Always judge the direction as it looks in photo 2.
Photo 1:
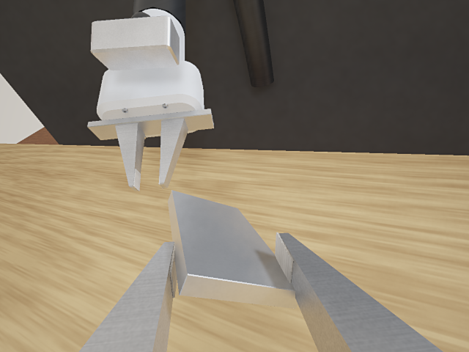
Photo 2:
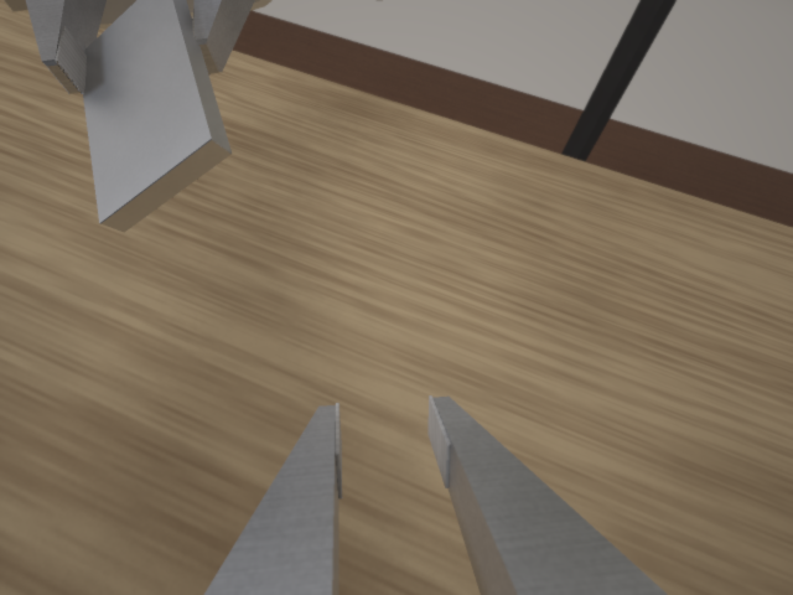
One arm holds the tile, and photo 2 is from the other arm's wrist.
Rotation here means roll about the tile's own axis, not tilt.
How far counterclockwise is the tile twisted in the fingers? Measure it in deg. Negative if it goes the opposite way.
+24
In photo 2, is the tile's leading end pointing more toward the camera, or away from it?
Toward
